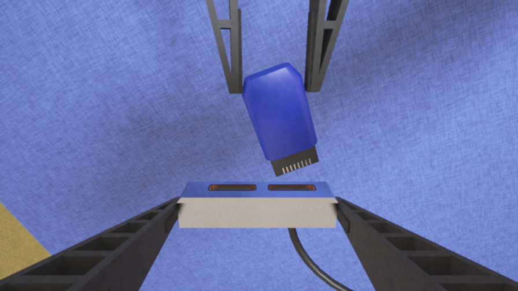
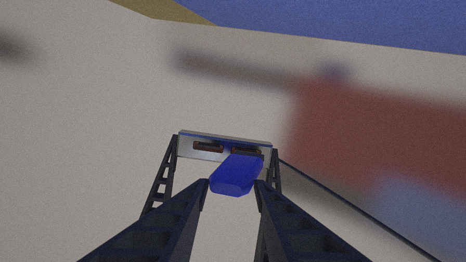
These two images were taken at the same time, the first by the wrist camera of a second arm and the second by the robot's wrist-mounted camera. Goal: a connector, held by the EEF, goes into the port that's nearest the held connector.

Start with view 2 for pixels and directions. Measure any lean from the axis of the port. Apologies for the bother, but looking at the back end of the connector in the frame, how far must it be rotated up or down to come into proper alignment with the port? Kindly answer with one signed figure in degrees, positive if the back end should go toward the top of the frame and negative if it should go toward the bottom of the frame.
+9°
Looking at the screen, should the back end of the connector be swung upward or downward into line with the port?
upward
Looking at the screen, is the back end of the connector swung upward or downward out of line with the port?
downward
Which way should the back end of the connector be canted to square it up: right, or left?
It should be canted right.
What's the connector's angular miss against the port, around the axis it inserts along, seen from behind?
7 degrees counterclockwise
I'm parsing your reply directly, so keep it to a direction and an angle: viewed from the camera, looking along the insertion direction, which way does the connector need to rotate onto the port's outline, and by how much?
clockwise 7°
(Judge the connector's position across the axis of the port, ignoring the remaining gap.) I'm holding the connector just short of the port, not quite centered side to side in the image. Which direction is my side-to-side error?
Rightward.
